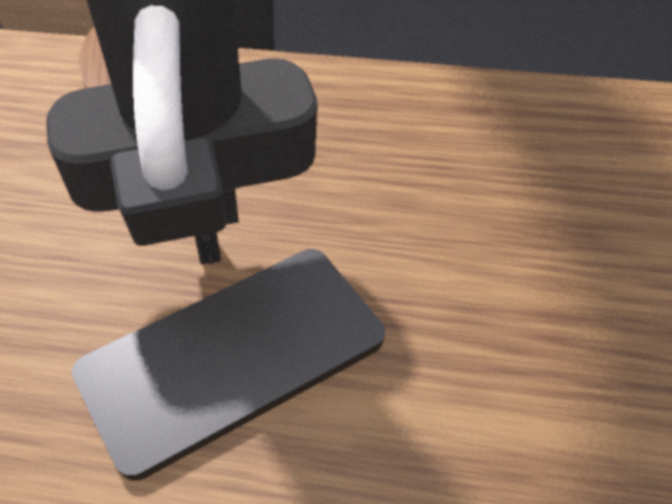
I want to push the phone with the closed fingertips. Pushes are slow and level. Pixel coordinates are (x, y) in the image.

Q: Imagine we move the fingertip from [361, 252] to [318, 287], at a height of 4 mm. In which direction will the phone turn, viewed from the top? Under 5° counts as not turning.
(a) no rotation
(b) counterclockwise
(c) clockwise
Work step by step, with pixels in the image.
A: In the image, it goes mostly left.
The center of mass is at [231, 354].
The push's line passes through the center of mass.
Pushing left, through the center of mass, slides it with almost no turn.
Answer: a
